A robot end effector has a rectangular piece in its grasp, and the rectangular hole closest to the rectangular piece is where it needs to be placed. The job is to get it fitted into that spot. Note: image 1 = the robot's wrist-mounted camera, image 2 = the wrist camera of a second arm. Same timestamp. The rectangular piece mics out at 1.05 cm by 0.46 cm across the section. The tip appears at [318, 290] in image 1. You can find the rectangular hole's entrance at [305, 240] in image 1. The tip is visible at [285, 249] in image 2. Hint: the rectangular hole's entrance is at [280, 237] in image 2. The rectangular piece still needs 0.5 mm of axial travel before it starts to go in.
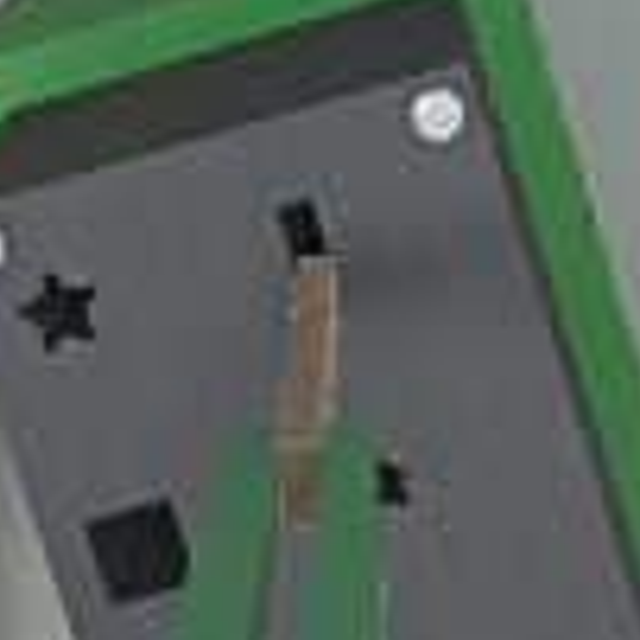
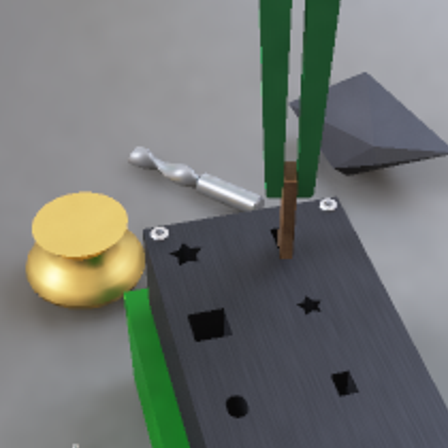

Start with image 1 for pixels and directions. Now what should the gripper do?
Tilt the rectangular piece's tail end 5 degrees towards the camera, pivoting on its tip. Turn it 14 degrees counterclockwise, as seen from its tail end. Shift the rectangular piece 2.7 mm left and 6.3 mm towards the camera. Then slide it straight in.
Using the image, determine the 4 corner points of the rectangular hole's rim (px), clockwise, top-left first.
[275, 208], [310, 197], [334, 273], [299, 283]
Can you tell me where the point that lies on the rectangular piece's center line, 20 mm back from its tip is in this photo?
[310, 382]
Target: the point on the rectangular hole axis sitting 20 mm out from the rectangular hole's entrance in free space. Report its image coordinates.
[293, 314]
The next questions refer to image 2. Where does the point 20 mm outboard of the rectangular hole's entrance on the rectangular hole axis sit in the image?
[282, 195]
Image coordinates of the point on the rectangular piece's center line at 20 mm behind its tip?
[287, 210]
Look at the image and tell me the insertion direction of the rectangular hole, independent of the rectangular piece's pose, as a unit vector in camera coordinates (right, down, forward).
[-0.05, 0.72, 0.69]
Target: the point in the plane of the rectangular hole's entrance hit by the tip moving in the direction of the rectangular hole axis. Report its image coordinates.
[285, 250]
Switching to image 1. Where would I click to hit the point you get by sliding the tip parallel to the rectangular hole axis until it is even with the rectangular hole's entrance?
[319, 288]
